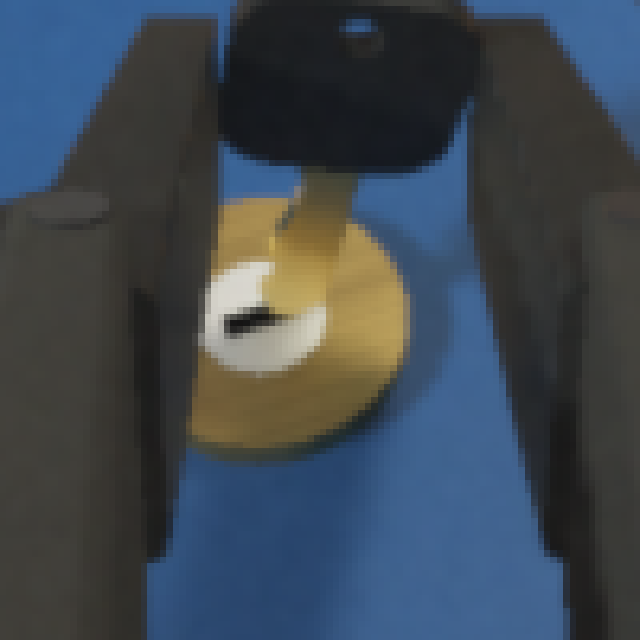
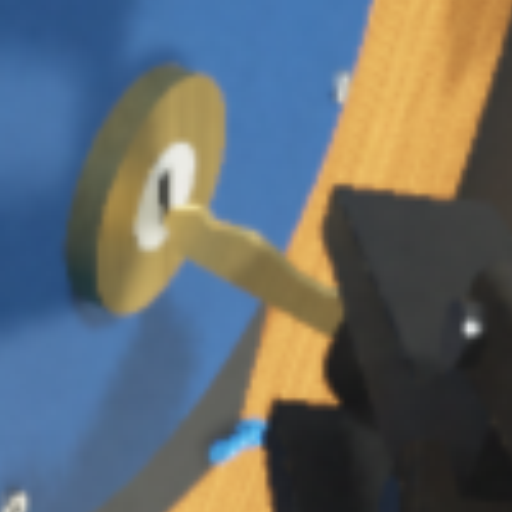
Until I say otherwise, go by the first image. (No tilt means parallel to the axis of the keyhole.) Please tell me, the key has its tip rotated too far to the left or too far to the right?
Too far to the left.
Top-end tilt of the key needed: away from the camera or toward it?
The top end needs tilting 3° toward the camera.
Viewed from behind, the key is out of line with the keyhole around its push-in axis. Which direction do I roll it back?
Counterclockwise
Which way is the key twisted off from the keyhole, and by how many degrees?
Clockwise, 19°
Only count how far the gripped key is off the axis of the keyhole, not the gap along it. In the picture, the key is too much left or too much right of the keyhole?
Too much right
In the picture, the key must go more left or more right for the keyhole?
More left
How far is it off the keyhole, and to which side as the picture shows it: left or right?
3 mm to the right
